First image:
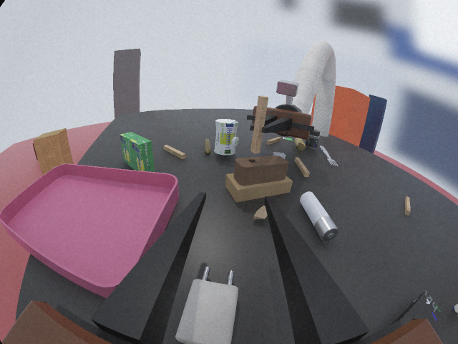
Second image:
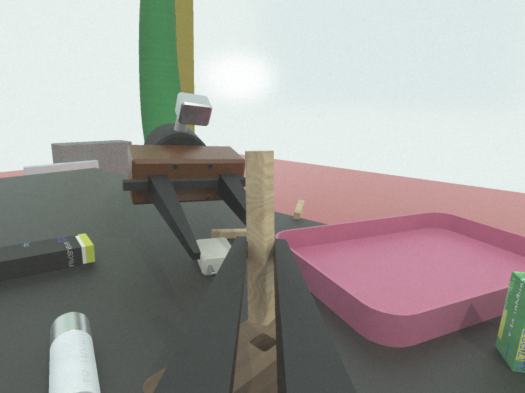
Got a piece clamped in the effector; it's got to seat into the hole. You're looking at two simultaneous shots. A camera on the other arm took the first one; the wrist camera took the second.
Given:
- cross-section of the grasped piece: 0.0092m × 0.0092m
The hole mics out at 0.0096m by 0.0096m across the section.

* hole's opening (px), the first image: (252, 160)
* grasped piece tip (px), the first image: (255, 151)
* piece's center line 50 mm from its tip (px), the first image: (260, 113)
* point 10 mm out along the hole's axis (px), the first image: (253, 153)
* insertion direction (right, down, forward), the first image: [-0.09, 0.88, 0.46]
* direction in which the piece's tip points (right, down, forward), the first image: [-0.10, 0.84, 0.54]
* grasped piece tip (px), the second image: (261, 318)
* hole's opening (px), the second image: (263, 341)
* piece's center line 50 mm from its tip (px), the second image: (260, 203)
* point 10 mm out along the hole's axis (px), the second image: (264, 321)
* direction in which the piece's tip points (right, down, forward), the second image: [0.01, 0.99, 0.16]
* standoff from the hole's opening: 12.5 mm
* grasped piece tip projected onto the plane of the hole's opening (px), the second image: (260, 344)
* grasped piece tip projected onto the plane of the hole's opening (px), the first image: (253, 160)
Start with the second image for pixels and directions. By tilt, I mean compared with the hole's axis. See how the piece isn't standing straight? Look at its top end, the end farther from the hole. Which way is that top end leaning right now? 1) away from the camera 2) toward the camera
1
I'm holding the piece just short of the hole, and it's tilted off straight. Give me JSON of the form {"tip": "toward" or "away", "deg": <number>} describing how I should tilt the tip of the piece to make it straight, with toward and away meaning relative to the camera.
{"tip": "away", "deg": 5}
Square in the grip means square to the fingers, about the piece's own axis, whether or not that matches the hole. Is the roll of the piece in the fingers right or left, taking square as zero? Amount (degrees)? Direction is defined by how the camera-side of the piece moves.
left, 27°
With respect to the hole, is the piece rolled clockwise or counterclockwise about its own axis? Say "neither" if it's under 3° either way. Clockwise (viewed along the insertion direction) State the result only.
counterclockwise
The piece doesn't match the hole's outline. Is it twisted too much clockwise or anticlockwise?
anticlockwise
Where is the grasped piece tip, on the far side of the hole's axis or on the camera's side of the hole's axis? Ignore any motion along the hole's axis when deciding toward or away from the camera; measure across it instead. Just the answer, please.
camera's side
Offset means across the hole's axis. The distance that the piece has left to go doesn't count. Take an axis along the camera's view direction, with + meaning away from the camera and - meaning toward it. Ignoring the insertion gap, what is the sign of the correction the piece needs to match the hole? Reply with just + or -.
+
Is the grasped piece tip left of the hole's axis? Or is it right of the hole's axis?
left
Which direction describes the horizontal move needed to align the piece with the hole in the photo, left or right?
Right
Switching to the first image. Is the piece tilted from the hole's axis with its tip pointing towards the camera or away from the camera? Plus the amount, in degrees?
away, 5°
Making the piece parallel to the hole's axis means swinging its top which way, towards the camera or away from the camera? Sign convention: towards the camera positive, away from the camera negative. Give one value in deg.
-5
